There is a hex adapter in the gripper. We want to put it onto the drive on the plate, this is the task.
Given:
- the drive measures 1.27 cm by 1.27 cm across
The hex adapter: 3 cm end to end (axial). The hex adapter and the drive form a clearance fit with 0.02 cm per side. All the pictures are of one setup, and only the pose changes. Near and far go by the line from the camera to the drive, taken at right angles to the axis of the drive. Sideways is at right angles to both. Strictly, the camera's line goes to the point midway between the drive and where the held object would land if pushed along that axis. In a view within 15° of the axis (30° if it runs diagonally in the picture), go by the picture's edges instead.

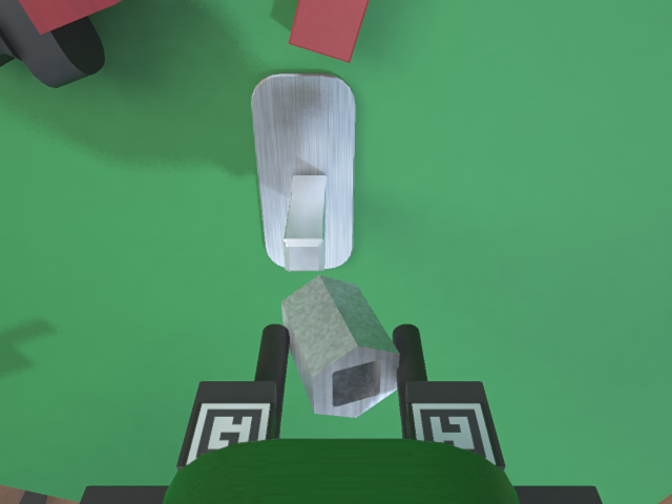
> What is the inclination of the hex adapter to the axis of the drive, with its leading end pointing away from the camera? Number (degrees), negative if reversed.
2

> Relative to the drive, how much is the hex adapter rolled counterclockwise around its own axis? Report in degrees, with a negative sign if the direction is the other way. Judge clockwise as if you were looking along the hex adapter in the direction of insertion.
0

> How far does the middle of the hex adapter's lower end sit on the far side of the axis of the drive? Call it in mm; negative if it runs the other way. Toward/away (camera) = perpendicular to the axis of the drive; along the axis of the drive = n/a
5

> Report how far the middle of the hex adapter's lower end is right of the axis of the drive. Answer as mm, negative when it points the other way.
6

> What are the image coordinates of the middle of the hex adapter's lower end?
(319, 309)

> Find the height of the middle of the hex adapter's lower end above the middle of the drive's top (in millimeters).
18

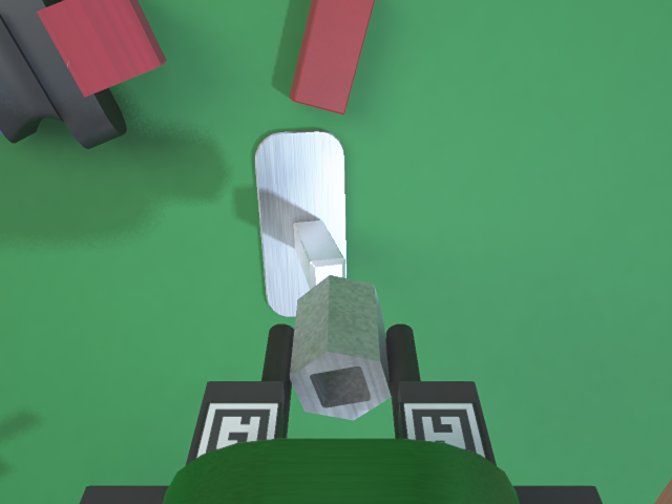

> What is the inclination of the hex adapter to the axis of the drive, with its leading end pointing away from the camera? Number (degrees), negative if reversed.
-8

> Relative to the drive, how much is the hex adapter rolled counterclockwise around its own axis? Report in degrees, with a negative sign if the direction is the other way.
14

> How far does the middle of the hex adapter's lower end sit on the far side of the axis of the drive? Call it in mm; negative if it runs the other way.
-4

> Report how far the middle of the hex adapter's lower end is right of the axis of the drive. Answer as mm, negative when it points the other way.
-1

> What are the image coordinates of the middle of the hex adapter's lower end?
(341, 308)

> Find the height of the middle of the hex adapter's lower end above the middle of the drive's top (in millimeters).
30

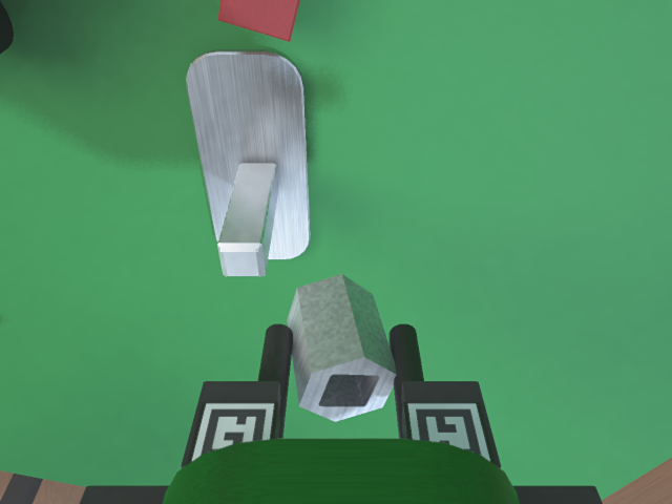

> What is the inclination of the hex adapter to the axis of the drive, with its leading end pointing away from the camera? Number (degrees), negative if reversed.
2

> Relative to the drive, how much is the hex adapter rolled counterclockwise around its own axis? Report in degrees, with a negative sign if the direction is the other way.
-16

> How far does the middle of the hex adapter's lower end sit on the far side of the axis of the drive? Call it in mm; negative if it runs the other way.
9

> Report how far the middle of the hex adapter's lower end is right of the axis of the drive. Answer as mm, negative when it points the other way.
27

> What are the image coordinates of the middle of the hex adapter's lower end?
(329, 306)

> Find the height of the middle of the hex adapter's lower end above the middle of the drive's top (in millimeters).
5
